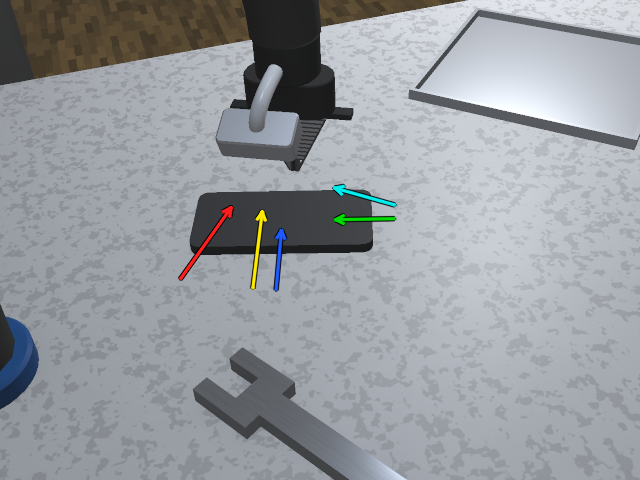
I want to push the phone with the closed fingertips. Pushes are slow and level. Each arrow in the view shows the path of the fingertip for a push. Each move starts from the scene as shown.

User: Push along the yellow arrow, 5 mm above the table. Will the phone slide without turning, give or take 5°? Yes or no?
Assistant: No

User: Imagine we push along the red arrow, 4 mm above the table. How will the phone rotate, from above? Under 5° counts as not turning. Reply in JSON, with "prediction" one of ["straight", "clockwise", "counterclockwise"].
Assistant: {"prediction": "clockwise"}
